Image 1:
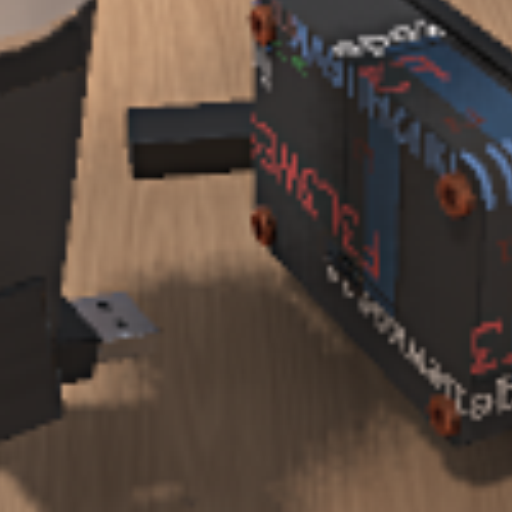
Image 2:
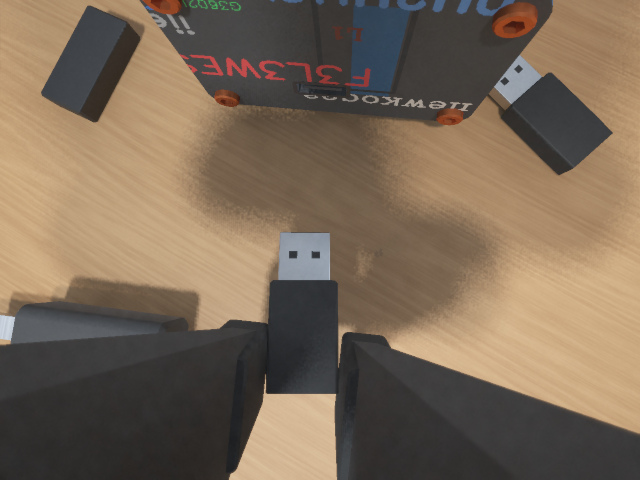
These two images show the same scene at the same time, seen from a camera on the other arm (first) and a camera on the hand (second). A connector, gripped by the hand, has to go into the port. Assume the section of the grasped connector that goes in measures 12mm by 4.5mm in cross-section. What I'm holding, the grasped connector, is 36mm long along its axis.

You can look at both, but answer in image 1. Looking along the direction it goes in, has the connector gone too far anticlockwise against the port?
No
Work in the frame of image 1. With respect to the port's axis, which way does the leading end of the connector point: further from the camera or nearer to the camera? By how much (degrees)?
further, 13°
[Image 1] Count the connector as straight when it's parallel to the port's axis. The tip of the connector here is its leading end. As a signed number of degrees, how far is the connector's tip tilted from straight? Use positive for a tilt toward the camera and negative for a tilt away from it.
-13°
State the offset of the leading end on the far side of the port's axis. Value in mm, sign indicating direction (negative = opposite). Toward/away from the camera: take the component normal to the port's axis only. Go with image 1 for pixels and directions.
0.0
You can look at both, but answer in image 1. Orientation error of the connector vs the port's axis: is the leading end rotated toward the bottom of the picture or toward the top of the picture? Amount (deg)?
down, 6°
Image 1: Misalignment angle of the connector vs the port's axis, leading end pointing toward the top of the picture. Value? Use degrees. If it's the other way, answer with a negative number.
-6
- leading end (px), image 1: (139, 322)
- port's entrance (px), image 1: (342, 262)
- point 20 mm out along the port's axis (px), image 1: (234, 294)
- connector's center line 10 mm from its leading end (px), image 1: (86, 331)
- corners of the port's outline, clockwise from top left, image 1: (324, 232), (361, 269), (360, 293), (324, 256)
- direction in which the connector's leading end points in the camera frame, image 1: [0.84, -0.10, 0.54]
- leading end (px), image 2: (305, 234)
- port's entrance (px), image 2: (321, 89)
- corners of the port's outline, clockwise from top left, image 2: (296, 83), (346, 87), (346, 96), (298, 92)
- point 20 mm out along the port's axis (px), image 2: (312, 167)
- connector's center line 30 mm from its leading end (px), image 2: (303, 364)
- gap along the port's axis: 36.7 mm
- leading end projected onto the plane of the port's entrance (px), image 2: (321, 89)
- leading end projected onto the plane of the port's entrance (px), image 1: (342, 262)
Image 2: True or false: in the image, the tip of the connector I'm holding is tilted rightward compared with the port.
False
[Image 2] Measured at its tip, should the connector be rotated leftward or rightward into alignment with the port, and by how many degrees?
Rightward, 5°
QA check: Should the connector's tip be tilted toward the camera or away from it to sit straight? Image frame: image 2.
The tip should be tilted 13° toward the camera.
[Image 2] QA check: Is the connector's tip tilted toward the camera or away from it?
The tip is tilted 13° away from the camera.
